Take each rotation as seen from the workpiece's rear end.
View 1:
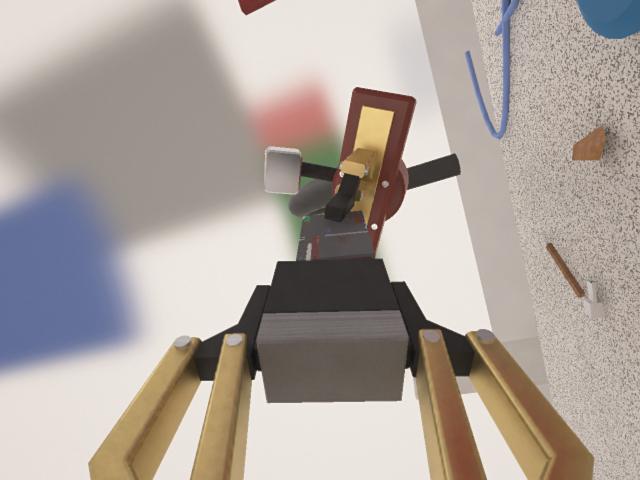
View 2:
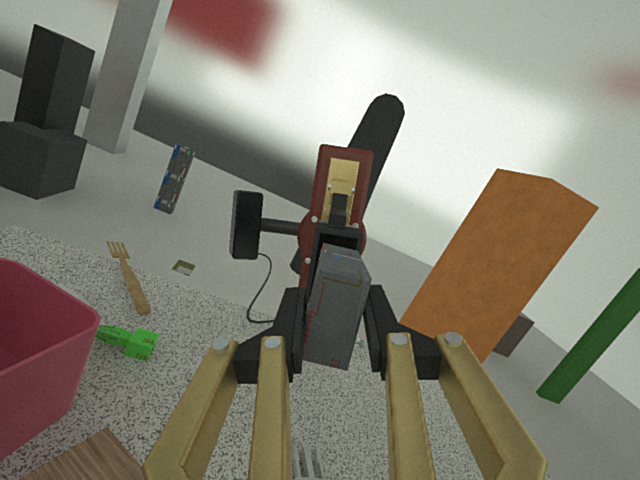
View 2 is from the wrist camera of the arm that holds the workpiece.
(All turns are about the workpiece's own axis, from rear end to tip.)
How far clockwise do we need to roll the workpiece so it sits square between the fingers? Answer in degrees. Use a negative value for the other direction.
-16
